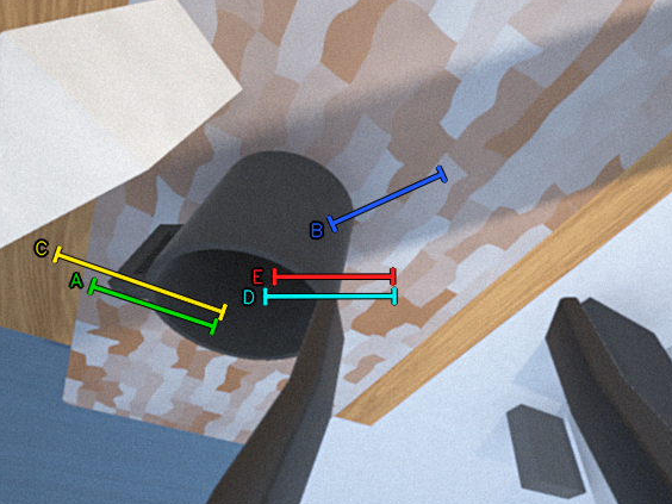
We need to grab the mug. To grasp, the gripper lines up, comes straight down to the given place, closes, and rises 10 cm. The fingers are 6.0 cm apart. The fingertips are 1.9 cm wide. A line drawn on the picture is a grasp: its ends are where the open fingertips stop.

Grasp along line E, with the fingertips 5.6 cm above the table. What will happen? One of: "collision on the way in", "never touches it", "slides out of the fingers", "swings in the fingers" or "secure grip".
secure grip
